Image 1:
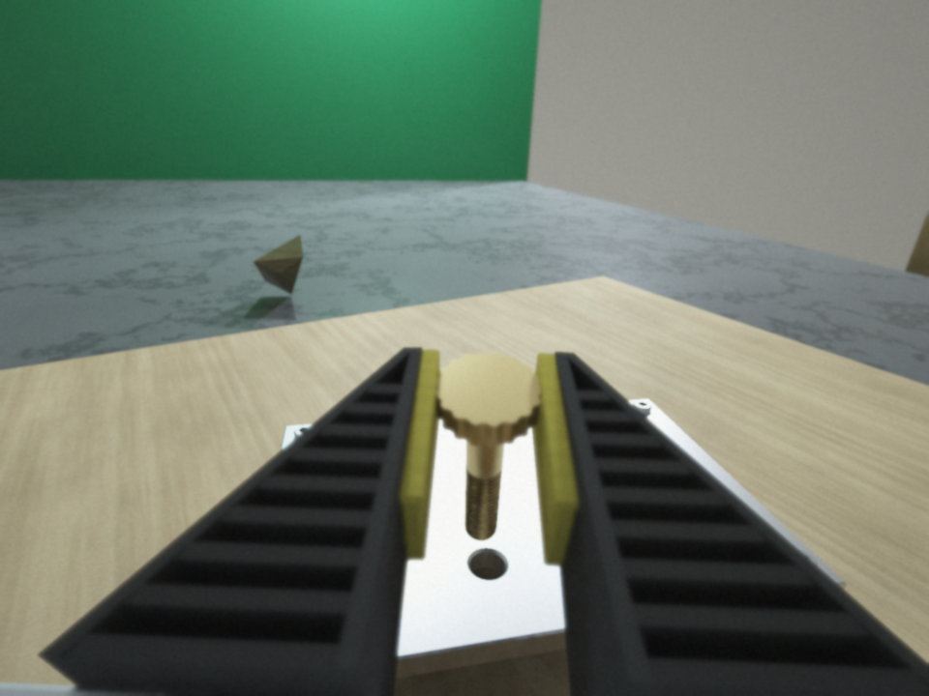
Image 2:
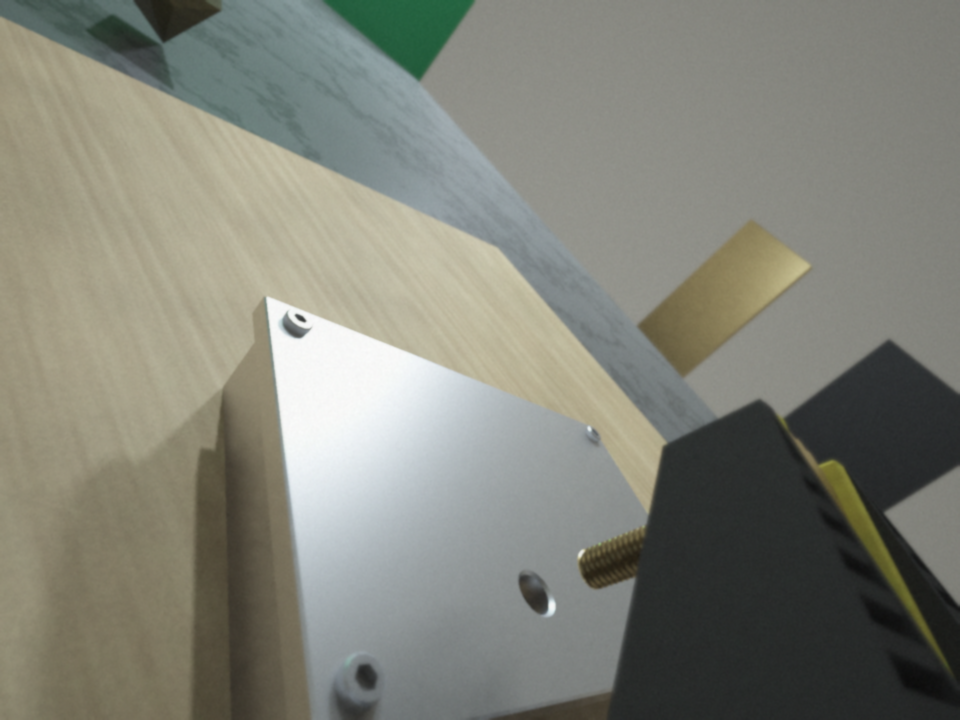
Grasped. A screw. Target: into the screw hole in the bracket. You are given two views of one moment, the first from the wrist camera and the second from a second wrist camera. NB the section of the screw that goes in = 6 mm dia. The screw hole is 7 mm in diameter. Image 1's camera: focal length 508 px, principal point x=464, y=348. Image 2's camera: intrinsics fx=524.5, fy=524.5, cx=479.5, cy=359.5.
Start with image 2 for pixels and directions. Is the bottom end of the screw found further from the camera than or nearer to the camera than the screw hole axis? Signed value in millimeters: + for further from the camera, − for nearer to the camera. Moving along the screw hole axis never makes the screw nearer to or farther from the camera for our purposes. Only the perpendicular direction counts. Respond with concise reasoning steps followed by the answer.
Image 2: tip at x=589, y=569, screw hole at x=536, y=592
Image 1: tip at x=480, y=526, screw hole at x=487, y=563
Let g be the gap along the axis, d the offset away from image 2's camera, and s the offset downward in image 2
s ≈ 2.0 mm
In image 2 it looks 8.4 mm out along the axis: 0.84 g + 0.54 d - 0.01 s = 8.4
In image 1 it looks -1.7 mm across the axis (right is positive): 0.8 d + 0.6 s = -1.7
Solving: g = 12.4 mm, d = -3.6 mm
Answer: -3.6
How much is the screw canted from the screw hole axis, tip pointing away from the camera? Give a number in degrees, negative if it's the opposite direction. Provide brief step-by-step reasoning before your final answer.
If it were straight, the screw would be seen about 63° from end-on
It's seen about 55° from end-on
Its tail end leans 63 - 55 = 8° nearer to the camera, so its tip points further from the camera
Answer: +8
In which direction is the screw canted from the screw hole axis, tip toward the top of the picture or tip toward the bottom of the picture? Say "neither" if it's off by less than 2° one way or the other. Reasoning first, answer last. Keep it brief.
Tip at x=589, y=569
10 mm back along its center line: x=645, y=549
If it were straight, that would be at x=640, y=532
The difference has a component of 16.5 px toward the bottom of the picture
At about 7.82 px/mm, that's 16.5 / 7.82 = 2.1 mm
Its tail end leans asin(2.1 / 10) = 12° that way, so its tip points toward the top of the picture
Answer: up
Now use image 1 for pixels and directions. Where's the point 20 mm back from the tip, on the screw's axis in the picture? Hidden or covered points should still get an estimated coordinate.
x=484, y=451
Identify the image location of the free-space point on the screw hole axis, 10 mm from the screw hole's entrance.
x=490, y=522
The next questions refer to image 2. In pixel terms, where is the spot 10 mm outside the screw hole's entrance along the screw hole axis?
x=579, y=559
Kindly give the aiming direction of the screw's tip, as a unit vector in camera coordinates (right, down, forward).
[-0.65, 0.51, 0.56]
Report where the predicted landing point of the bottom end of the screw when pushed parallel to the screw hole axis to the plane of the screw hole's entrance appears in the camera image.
x=533, y=611
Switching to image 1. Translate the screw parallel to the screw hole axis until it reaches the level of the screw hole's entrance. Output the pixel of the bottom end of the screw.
x=477, y=578
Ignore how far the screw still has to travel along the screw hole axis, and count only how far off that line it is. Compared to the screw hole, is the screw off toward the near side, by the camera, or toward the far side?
Toward the near side, 3.7 mm.
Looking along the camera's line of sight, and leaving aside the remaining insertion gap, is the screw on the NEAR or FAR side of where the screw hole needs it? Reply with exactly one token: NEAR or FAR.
NEAR
